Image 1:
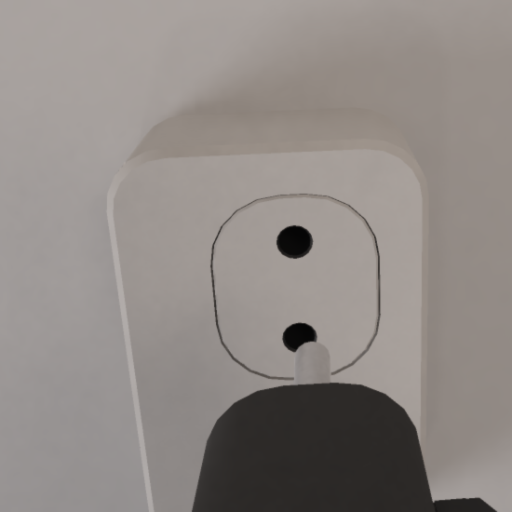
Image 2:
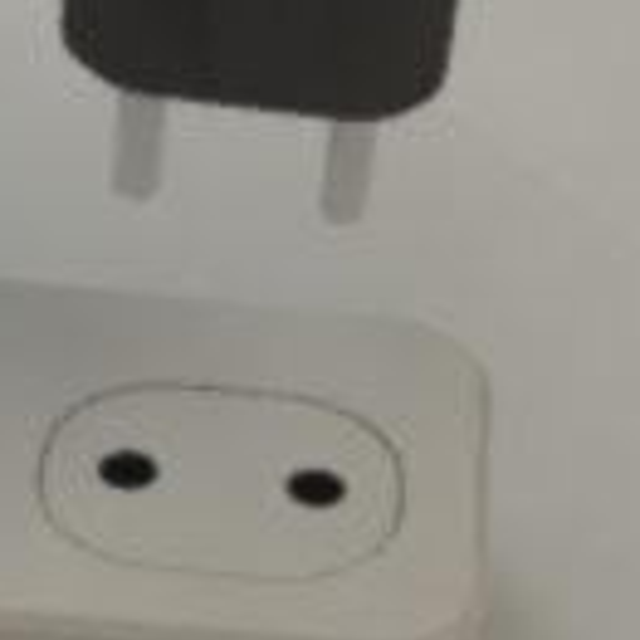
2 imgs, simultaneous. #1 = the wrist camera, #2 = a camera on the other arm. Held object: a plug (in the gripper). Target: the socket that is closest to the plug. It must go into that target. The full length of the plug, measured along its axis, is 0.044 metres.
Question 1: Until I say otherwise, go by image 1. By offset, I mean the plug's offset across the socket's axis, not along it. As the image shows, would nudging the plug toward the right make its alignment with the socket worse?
Yes
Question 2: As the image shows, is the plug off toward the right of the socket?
Yes
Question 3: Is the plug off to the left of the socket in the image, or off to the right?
It's off to the right.
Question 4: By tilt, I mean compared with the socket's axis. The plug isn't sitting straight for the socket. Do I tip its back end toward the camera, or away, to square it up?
Away
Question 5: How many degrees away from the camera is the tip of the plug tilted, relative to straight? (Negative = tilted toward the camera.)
2°
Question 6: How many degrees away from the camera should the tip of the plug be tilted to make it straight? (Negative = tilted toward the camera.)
-2°
